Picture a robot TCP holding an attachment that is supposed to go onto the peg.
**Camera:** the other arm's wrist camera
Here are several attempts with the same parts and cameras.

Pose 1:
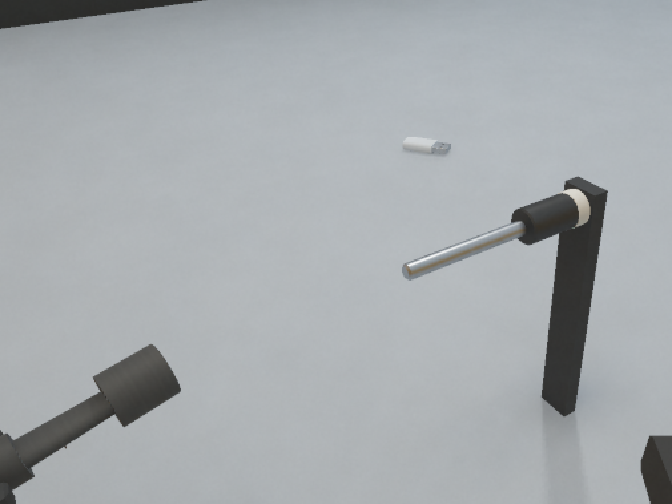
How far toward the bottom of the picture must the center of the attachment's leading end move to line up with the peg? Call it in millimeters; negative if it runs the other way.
-0.6
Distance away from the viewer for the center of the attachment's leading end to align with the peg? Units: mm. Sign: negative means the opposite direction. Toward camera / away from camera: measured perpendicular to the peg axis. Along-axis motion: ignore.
-21.1
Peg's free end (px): (405, 272)
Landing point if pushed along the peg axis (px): (380, 284)

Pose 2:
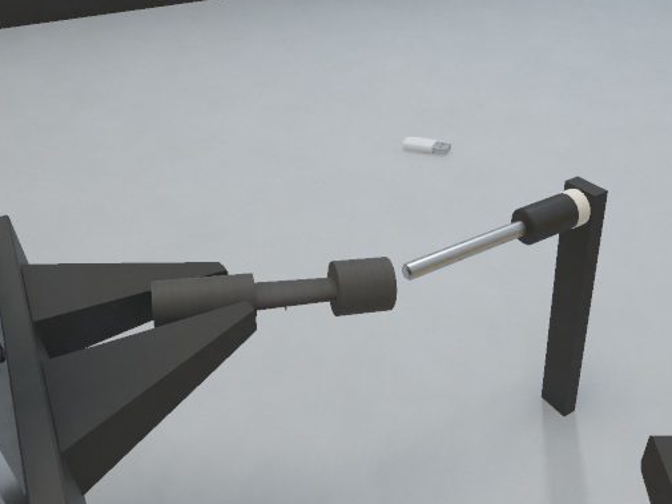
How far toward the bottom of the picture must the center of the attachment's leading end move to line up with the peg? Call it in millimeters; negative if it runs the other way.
-1.1
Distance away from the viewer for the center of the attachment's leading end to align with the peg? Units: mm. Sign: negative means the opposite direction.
+1.3
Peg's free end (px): (405, 272)
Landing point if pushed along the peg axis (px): (408, 275)

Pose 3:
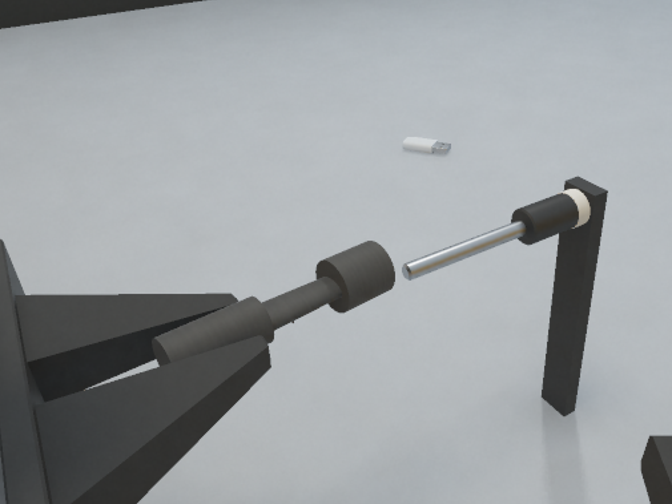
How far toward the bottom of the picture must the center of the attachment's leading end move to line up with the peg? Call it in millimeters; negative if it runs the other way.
+4.8
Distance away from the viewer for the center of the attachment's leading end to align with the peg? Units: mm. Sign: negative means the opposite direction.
+2.5
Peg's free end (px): (405, 272)
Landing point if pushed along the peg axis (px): (402, 256)

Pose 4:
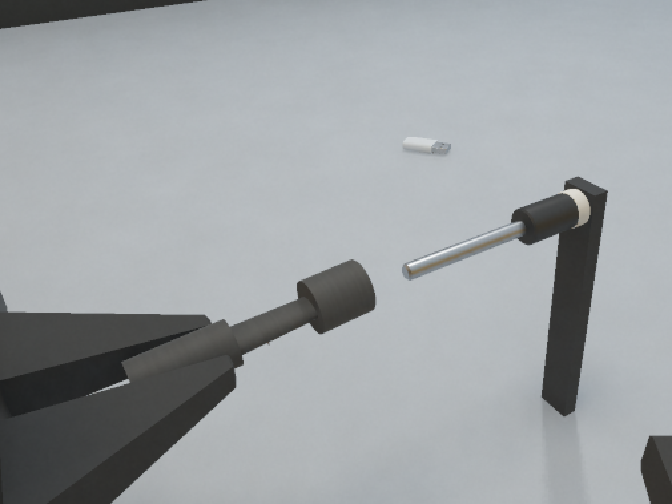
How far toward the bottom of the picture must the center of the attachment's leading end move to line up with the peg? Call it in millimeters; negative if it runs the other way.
+1.3
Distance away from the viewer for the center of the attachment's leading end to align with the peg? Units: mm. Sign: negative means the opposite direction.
+3.1
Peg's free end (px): (405, 272)
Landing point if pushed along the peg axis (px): (407, 267)

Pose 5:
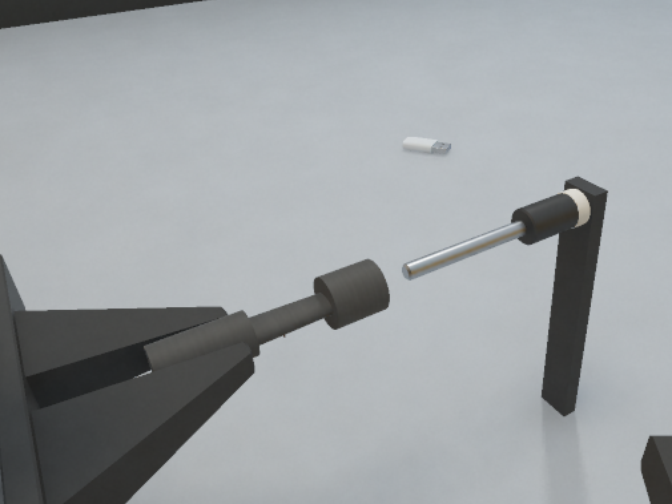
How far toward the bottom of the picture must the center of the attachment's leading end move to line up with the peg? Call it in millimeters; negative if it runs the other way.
0.0
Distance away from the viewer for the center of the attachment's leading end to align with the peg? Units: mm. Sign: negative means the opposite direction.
0.0
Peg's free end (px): (405, 272)
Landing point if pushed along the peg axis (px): (405, 272)

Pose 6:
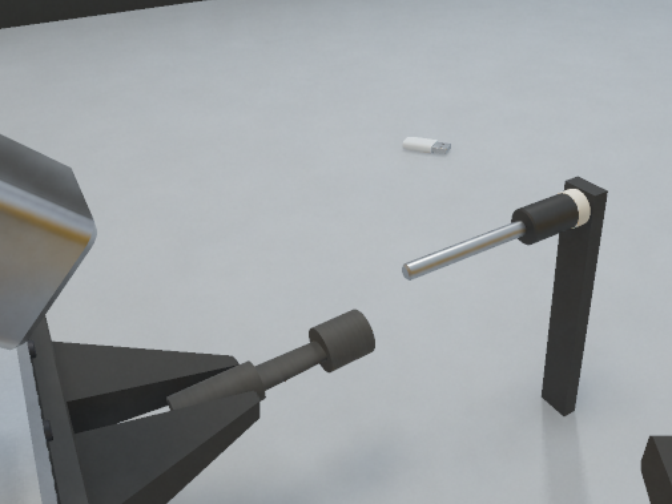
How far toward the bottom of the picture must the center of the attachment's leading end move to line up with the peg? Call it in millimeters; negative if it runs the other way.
-12.1
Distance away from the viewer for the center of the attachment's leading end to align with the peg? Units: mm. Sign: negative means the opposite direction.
-32.0
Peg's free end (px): (405, 272)
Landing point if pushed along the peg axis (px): (382, 322)

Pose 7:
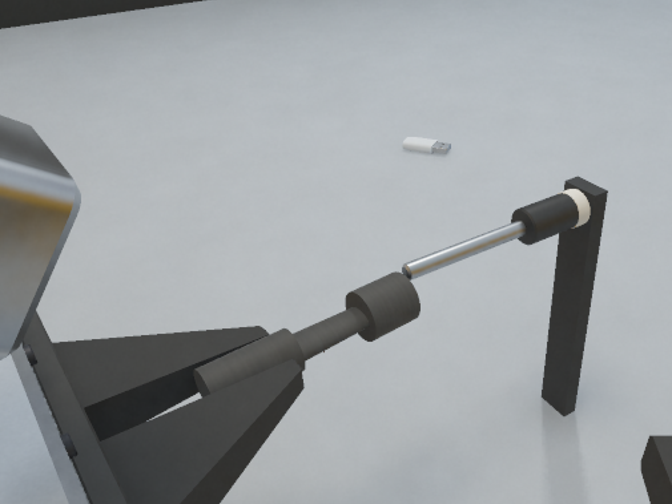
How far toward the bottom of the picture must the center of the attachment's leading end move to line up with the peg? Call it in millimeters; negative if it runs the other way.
-6.3
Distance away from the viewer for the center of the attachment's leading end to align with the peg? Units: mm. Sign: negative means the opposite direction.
-4.2
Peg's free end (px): (405, 272)
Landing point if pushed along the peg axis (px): (407, 294)
